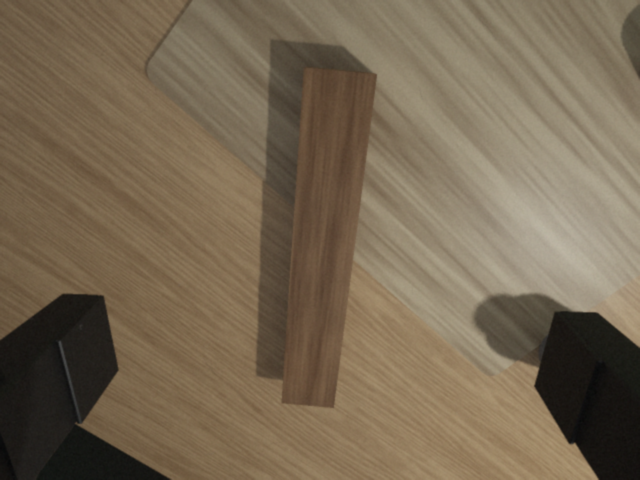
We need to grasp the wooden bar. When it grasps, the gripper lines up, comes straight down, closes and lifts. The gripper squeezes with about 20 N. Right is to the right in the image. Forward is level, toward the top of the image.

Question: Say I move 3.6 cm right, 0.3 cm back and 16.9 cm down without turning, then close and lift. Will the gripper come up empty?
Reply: Yes.
